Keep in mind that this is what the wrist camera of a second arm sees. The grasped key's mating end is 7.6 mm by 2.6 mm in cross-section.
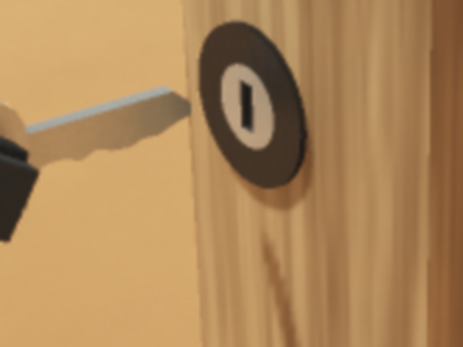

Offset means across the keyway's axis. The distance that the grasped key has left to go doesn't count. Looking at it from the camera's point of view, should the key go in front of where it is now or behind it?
front

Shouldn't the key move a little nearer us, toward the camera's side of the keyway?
Yes

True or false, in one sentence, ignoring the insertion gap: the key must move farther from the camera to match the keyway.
False, it must not move farther from the camera.

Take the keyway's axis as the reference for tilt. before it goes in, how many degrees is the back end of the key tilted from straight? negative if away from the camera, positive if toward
-2.8°

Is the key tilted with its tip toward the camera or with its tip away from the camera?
It's tilted 2.8° with its tip toward the camera.

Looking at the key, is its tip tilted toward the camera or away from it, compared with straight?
toward

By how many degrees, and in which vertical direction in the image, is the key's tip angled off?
1.6° down

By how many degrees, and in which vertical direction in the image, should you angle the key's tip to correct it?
1.6° up

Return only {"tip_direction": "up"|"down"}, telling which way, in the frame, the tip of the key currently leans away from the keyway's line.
{"tip_direction": "down"}

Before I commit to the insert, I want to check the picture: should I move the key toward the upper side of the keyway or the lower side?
Move it toward the lower side in the picture.

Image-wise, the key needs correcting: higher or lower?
Lower

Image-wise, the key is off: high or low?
High
